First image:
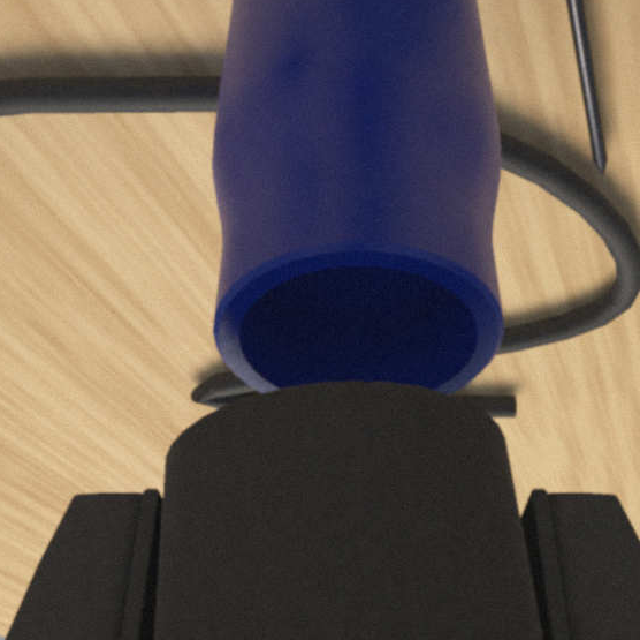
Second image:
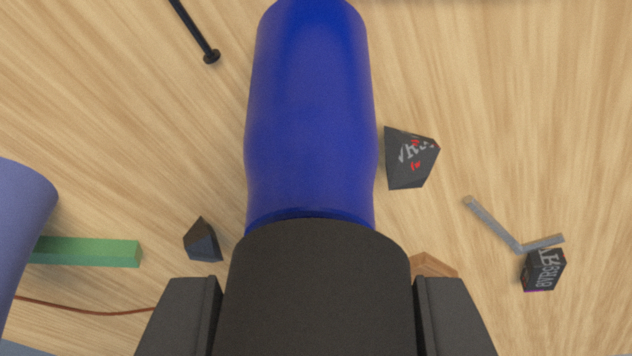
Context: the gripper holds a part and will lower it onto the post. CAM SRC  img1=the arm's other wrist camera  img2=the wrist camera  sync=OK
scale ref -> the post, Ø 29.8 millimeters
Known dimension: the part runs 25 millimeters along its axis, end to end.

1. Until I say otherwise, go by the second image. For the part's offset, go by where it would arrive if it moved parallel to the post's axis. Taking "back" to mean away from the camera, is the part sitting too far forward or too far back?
too far forward

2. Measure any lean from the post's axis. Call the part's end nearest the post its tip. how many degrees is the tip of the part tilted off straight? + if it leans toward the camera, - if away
-3°

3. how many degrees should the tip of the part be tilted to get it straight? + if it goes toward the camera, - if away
+3°

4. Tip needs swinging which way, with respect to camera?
Toward the camera.

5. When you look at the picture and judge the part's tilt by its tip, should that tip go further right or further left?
The tip should go further left.

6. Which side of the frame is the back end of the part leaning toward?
Left

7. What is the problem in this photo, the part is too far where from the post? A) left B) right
B

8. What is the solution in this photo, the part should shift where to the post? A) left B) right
A

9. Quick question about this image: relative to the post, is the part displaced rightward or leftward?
It's displaced rightward.
